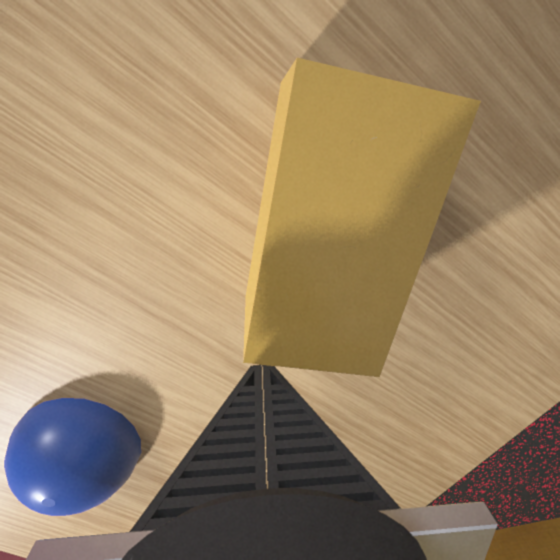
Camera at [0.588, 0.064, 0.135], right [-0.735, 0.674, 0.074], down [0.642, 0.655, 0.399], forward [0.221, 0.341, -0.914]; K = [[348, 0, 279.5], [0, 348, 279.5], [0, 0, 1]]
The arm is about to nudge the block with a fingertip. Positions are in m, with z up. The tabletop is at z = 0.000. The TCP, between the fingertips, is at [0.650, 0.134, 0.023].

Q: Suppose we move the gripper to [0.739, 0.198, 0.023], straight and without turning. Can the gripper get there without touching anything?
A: Yes

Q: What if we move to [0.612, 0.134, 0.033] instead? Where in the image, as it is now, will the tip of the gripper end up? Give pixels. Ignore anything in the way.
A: [342, 339]

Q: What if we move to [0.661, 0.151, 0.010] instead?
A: [270, 396]

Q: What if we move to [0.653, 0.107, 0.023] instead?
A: [207, 346]

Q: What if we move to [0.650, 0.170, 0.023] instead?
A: [319, 428]

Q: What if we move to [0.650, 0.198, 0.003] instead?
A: [347, 424]

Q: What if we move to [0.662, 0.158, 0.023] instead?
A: [280, 429]

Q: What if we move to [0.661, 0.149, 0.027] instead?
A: [270, 423]
